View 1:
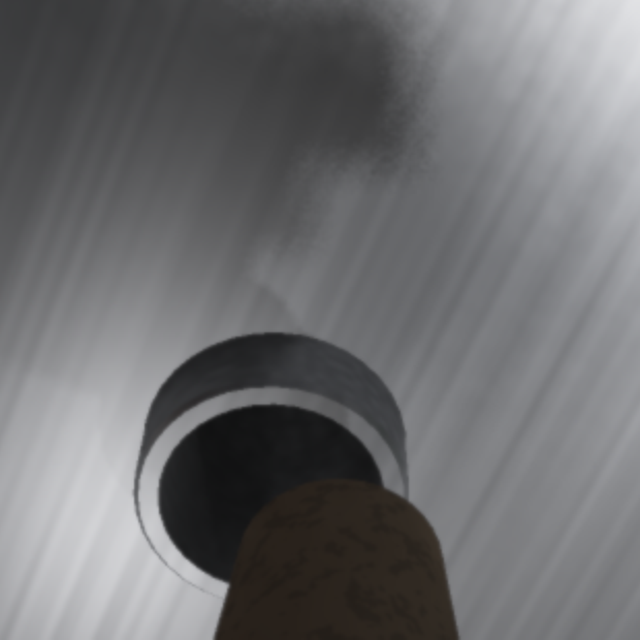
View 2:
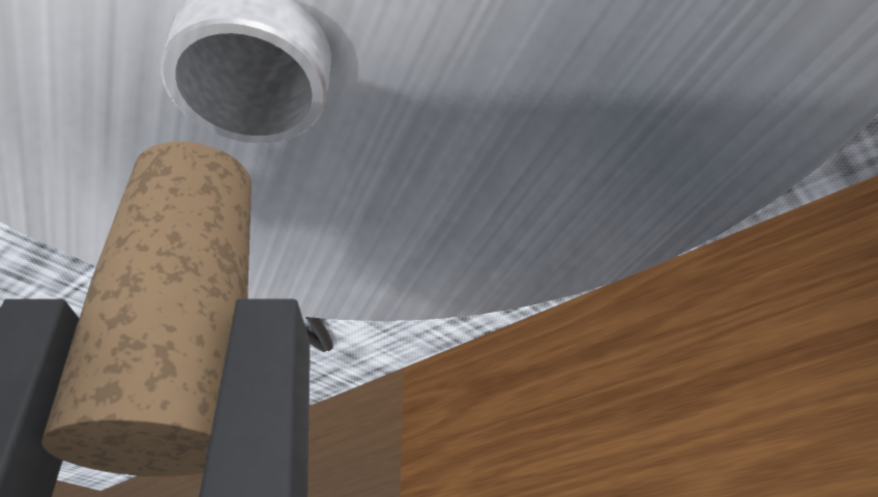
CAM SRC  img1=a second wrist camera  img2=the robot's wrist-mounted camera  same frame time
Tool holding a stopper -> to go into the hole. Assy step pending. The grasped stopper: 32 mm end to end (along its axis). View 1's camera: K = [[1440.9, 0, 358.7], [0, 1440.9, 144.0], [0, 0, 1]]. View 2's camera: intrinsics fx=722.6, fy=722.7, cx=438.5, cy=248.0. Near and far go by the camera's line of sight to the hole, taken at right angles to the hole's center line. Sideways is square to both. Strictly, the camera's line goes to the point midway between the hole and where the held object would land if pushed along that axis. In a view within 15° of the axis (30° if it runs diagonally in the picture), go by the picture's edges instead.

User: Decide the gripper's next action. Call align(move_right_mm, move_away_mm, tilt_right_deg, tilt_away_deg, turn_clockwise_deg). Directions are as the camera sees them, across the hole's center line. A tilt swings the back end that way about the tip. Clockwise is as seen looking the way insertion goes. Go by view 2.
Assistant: align(3.1, -5.1, -3, -2, 0)
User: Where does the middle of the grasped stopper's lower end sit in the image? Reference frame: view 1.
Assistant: [340, 567]
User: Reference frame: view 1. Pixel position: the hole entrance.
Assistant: [271, 500]
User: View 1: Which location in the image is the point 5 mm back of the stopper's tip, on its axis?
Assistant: [338, 618]
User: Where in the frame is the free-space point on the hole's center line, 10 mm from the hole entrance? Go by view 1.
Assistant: [265, 595]
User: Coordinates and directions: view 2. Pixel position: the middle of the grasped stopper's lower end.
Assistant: [194, 178]
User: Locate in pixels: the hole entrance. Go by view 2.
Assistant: [244, 88]
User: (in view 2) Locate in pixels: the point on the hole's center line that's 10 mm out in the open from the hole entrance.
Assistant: [230, 148]
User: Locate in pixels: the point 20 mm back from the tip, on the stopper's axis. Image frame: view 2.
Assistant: [164, 333]
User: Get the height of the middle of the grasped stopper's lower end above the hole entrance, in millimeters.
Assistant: 11.5
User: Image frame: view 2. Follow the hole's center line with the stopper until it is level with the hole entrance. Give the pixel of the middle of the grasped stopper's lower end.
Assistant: [212, 109]
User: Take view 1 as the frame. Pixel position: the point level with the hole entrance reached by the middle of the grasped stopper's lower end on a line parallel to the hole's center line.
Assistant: [339, 459]
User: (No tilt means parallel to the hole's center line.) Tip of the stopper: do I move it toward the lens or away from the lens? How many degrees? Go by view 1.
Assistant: Toward the lens, 3°
